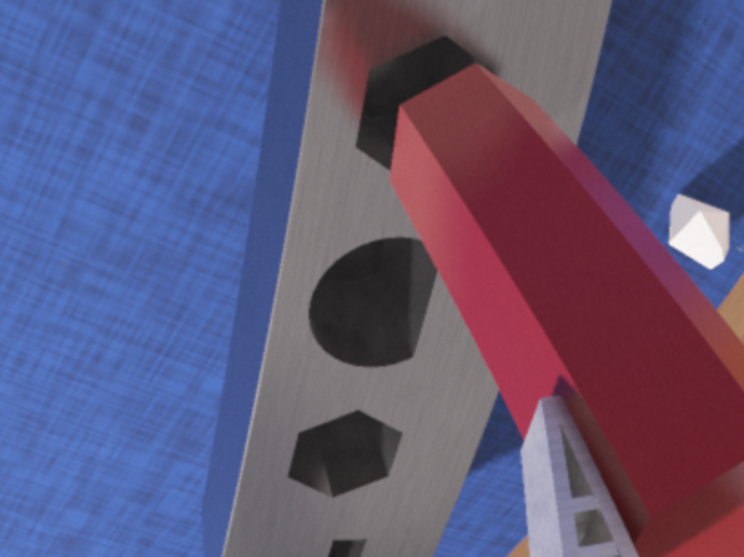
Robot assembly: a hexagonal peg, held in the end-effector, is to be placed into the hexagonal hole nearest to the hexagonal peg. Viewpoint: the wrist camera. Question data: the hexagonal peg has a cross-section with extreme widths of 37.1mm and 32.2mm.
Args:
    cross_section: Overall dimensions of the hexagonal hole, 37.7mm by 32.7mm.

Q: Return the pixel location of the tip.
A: [462, 140]
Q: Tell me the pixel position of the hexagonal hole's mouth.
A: [430, 113]
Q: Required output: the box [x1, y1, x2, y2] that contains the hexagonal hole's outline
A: [356, 39, 501, 183]
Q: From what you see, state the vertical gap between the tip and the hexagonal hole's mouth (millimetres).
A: 10.7 mm
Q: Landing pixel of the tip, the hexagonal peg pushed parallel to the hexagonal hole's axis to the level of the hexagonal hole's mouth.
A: [448, 121]
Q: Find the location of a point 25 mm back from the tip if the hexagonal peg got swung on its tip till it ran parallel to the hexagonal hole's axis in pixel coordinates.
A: [502, 193]
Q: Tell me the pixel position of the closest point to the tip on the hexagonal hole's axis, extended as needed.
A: [444, 133]
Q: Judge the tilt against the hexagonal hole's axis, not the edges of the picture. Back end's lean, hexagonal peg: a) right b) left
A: a
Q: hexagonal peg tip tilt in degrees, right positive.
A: -3
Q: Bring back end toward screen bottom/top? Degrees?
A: Toward screen top, 4°
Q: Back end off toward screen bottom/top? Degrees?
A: Toward screen bottom, 4°
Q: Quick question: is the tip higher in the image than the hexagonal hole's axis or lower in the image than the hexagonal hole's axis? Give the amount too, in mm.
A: lower, 1.8 mm
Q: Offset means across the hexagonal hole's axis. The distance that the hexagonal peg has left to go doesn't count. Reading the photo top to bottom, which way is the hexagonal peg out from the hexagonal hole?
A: Toward the bottom
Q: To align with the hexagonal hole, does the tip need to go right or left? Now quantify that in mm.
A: left, 4.7 mm
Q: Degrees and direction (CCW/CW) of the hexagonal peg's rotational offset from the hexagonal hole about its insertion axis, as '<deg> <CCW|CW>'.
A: 5 CCW
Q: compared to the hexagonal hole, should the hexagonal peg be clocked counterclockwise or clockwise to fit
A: clockwise
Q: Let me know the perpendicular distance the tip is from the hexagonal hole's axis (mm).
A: 5.0 mm
